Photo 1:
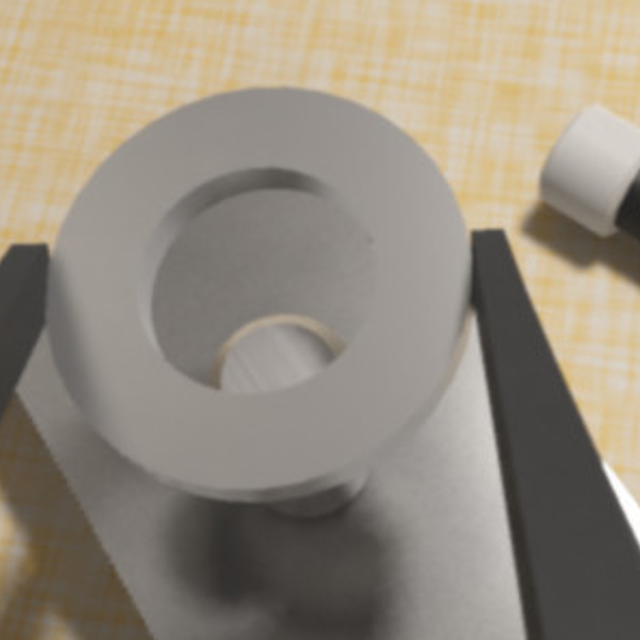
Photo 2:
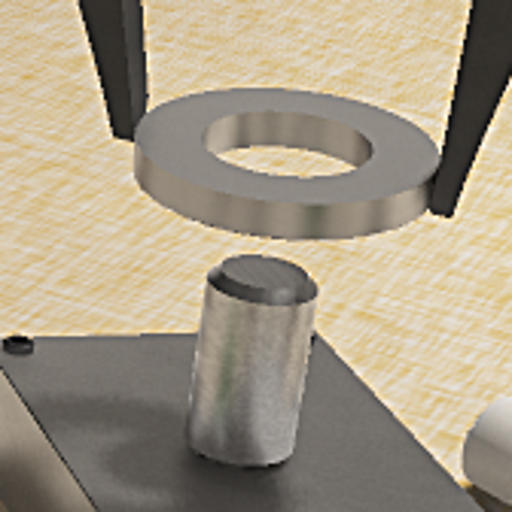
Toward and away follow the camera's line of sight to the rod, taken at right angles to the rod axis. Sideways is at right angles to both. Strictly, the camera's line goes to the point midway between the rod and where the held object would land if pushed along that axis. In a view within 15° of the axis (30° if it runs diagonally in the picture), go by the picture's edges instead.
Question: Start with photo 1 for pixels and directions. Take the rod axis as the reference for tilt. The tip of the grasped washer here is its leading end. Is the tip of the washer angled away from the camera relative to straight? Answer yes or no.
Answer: yes
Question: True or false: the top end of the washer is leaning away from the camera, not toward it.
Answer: False
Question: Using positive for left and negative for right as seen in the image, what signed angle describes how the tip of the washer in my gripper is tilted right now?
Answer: -3°
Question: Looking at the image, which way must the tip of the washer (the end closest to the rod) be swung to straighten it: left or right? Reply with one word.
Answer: left
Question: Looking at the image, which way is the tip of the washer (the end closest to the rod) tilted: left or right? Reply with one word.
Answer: right
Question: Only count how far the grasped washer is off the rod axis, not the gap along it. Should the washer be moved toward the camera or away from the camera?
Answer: toward the camera
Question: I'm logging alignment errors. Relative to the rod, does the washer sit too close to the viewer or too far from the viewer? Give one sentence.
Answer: It sits too far from the viewer.
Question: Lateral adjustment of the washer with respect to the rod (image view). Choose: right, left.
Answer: Left
